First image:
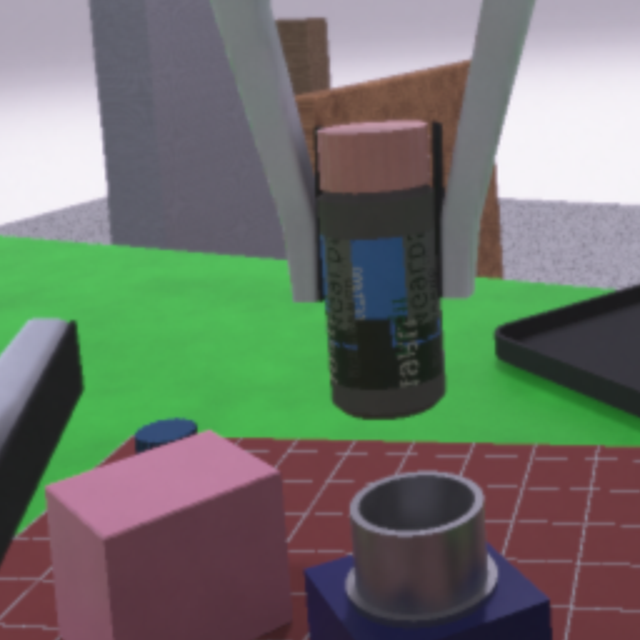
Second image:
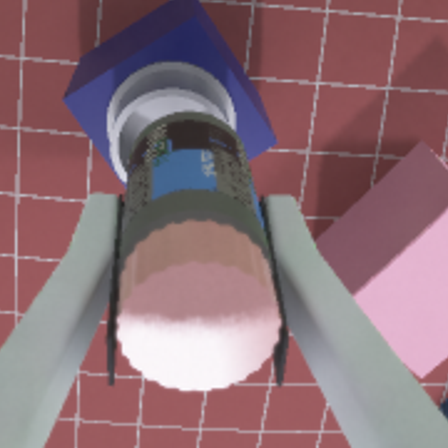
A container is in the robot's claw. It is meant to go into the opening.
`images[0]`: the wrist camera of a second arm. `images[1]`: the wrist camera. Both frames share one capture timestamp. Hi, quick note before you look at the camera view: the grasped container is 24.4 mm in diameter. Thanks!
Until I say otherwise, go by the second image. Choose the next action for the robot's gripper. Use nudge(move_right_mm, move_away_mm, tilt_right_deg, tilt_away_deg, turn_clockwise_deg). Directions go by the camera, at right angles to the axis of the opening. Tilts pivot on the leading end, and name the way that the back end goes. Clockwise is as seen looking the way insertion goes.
nudge(-3.5, 5.7, 0, -3, 0)
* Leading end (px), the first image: (389, 403)
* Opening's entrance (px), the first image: (416, 501)
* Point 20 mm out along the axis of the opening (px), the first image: (410, 413)
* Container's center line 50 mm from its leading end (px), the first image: (374, 168)
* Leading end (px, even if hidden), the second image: (187, 162)
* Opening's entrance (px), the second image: (171, 147)
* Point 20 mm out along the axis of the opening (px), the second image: (172, 179)
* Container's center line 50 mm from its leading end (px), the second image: (196, 296)
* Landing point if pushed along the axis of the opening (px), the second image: (185, 124)
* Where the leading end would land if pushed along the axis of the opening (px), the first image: (397, 514)
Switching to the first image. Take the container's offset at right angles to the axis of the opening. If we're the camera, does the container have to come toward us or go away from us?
away from us
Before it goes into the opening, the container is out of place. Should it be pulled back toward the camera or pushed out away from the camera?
Pushed out
